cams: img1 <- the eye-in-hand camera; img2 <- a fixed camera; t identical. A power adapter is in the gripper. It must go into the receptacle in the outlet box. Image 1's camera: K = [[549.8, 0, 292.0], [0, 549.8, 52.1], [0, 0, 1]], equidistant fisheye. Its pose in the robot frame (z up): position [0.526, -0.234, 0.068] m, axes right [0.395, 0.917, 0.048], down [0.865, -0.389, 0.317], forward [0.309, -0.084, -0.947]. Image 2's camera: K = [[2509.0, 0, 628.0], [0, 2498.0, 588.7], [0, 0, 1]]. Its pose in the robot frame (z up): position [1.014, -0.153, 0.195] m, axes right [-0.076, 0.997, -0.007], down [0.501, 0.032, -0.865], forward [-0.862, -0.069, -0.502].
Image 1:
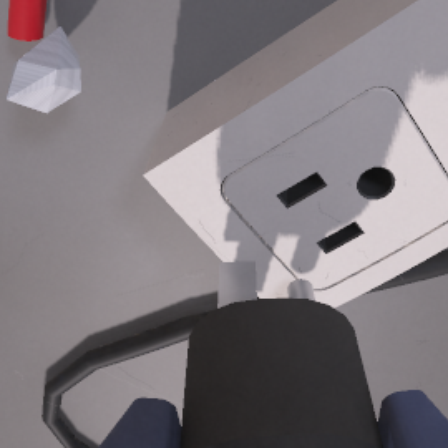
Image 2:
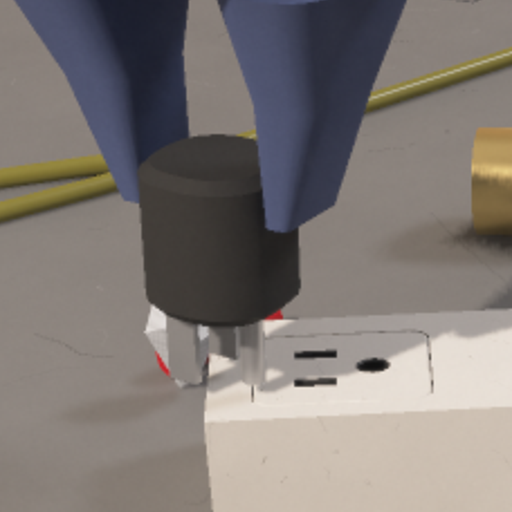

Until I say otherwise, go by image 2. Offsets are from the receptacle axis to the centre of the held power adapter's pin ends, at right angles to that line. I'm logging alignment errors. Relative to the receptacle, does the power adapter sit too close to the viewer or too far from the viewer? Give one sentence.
It sits too close to the viewer.
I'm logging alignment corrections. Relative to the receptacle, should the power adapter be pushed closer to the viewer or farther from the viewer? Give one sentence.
It should be pushed farther from the viewer.
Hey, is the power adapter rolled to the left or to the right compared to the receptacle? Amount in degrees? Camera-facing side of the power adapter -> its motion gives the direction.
left, 33°
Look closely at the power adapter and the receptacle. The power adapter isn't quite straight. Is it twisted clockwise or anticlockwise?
clockwise
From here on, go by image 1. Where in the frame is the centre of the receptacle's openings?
[346, 200]
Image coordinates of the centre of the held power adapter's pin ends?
[267, 288]
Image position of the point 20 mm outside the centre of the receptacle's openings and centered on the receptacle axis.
[365, 277]
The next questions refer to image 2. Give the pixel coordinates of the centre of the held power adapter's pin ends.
[228, 374]
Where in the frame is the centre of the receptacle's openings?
[342, 366]
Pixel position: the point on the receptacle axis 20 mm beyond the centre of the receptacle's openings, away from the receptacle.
[335, 270]
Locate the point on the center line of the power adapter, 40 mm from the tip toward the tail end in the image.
[217, 175]
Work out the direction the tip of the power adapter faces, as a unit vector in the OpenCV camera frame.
[-0.03, 0.86, 0.50]
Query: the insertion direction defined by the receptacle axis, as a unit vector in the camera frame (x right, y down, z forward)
[0.01, 0.87, 0.50]
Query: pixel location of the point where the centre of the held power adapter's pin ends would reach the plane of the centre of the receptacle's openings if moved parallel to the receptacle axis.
[229, 387]
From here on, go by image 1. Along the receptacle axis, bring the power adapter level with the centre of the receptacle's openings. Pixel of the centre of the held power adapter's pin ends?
[267, 279]
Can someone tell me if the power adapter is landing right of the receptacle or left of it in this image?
It's landing left of it.
